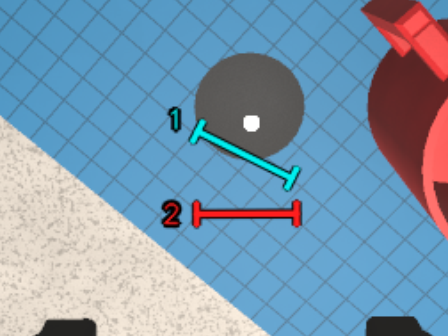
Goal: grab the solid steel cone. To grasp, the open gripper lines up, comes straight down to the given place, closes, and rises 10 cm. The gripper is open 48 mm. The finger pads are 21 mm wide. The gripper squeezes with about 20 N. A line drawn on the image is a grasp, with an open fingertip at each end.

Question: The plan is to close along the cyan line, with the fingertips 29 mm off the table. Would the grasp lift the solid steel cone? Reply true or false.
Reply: false
